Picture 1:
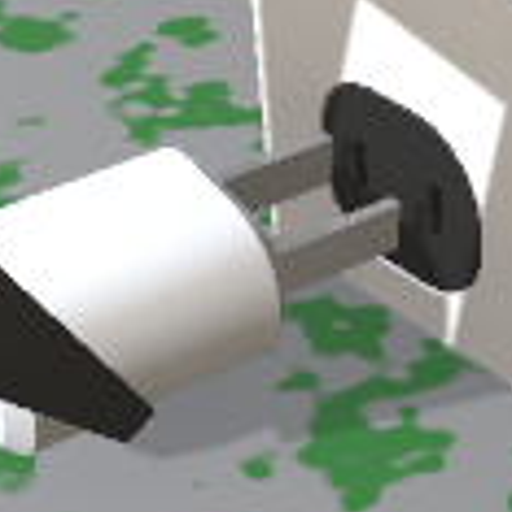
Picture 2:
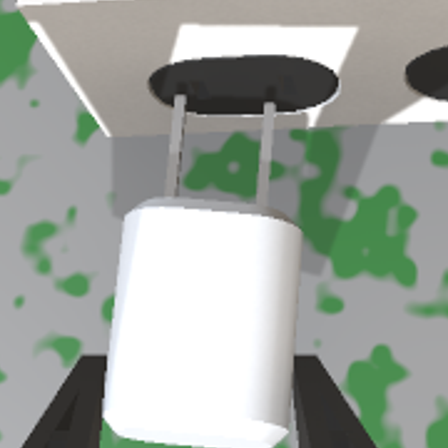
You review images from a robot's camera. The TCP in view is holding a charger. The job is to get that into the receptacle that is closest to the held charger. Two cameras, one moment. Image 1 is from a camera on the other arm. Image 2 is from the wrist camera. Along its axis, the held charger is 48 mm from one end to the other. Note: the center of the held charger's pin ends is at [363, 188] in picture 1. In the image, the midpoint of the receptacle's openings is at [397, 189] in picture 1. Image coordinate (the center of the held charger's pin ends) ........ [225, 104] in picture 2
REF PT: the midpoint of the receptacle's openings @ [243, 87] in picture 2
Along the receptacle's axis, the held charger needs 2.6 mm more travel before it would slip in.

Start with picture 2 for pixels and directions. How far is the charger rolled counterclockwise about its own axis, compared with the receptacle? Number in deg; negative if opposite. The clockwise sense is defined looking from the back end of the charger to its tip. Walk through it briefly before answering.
Across its tip, its midline runs from [175, 100] to [274, 109]
Matched to the receptacle, that would run from [176, 104] to [273, 105]
So it's rolled about 11° clockwise
Final answer: -11
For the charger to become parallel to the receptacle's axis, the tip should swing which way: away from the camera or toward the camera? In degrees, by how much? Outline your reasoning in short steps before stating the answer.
Tip at [225, 104]
30 mm back along its center line: [205, 310]
If it were straight, that would be at [221, 309]
The difference has a component of 1.7 px away from the camera
At about 1.83 px/mm, that's 1.7 / 1.83 = 0.9 mm
Its back end leans asin(0.9 / 30) = 2° that way, so its tip points toward the camera
Final answer: Away, 2°
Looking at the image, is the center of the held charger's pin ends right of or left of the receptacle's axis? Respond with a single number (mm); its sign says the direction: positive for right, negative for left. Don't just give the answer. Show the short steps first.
Tip at [225, 104], receptacle at [243, 87]
Gap along the axis ≈ 2.6 mm
Pushed straight in, it lands at [225, 88]
Its miss has a component of 18.6 px left
Scale that way ≈ 6.95 px/mm
Offset = 18.6 / 6.95 = 2.7 mm
Final answer: -2.7
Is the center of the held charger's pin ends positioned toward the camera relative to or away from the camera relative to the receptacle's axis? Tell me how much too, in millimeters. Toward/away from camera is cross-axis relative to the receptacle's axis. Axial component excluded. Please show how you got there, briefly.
Picture 2: tip at [225, 104], receptacle at [243, 87]
Picture 1: tip at [363, 188], receptacle at [397, 189]
Let g be the gap along the axis, d the offset away from picture 2's camera, and s the offset to the right in picture 2
s ≈ -2.7 mm
In picture 2 it looks 2.5 mm out along the axis: 0.92 g + 0.39 d = 2.5
In picture 1 it looks -1.7 mm across the axis (down is positive): 0.68 d + 0.73 s = -1.7
Solving: g = 2.5 mm, d = 0.4 mm
Final answer: Away, 0.4 mm
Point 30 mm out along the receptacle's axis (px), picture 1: [163, 295]
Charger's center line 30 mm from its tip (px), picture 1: [114, 289]
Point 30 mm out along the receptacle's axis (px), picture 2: [241, 290]
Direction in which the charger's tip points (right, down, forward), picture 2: [0.09, -0.94, 0.34]
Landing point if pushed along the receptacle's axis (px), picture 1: [381, 180]
